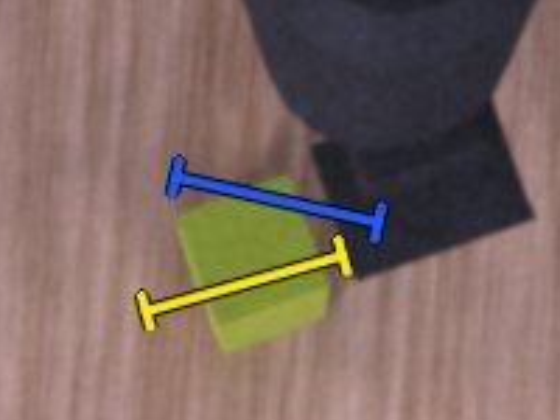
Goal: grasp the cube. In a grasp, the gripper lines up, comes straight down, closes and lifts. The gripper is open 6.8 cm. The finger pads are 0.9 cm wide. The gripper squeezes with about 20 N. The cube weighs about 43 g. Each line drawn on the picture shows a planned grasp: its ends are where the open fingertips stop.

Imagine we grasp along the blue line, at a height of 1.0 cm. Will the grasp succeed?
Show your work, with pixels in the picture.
Open fingertips: (175, 177) and (378, 222)
Way in: clear.
The fingers overlap it by 2.6 cm from their tips.
They meet a corner or a slope.
That's too steep for friction to hold.
Answer: No
